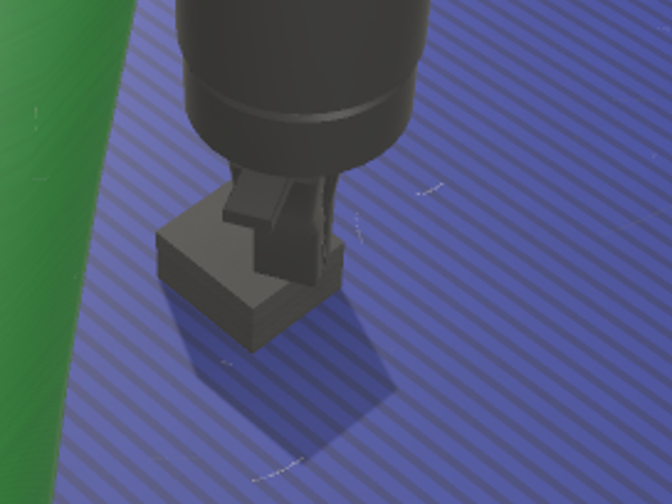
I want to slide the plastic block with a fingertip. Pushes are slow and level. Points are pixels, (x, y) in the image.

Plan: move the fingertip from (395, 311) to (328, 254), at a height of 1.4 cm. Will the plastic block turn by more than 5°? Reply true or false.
true
